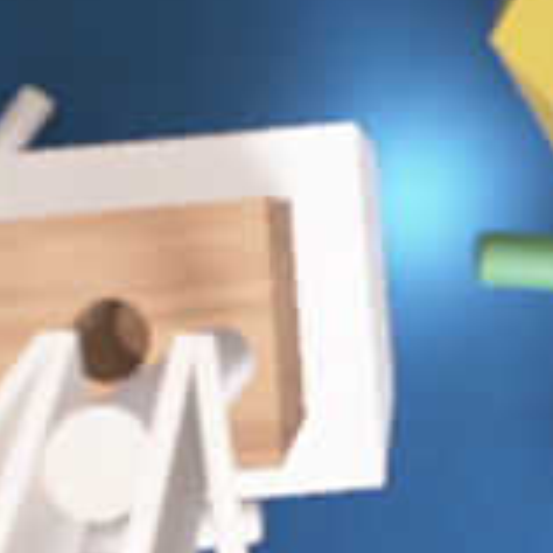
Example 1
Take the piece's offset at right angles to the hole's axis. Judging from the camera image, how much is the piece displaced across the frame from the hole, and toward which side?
15.2 mm toward the right
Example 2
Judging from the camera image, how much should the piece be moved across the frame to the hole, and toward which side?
15.2 mm toward the left
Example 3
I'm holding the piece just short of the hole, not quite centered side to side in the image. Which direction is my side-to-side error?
Rightward.
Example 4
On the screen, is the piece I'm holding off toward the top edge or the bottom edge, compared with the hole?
bottom
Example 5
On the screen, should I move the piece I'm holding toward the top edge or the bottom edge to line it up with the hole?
top
